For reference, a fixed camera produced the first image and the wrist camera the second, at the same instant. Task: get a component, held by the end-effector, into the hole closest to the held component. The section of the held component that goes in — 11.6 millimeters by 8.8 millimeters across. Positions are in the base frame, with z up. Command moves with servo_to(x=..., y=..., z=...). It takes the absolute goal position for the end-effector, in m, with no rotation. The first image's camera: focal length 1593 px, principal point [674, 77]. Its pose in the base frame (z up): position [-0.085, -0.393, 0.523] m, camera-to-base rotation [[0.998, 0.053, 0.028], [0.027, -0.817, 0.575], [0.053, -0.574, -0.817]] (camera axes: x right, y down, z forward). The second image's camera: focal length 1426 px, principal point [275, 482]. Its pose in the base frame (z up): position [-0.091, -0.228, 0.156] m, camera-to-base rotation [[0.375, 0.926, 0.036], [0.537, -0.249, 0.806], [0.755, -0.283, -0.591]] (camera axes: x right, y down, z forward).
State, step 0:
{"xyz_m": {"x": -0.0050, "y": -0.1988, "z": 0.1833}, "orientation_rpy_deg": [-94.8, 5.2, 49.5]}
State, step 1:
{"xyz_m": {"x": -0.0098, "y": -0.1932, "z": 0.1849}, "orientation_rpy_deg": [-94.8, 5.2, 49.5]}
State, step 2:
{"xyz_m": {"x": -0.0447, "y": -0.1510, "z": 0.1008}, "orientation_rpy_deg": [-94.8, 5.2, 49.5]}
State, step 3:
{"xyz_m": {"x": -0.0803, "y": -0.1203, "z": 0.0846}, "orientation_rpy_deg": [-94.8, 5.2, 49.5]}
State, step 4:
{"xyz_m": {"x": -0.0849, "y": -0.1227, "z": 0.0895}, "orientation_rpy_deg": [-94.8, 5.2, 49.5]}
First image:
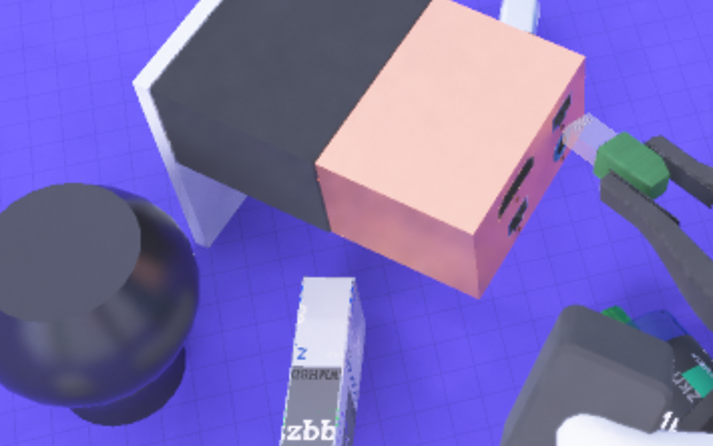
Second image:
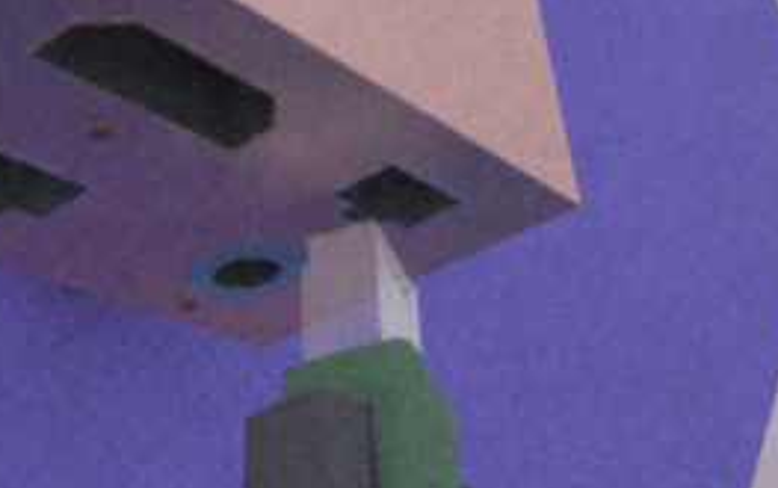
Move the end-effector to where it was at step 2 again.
servo_to(x=-0.0447, y=-0.1510, z=0.1008)
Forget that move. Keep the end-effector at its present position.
servo_to(x=-0.0849, y=-0.1227, z=0.0895)
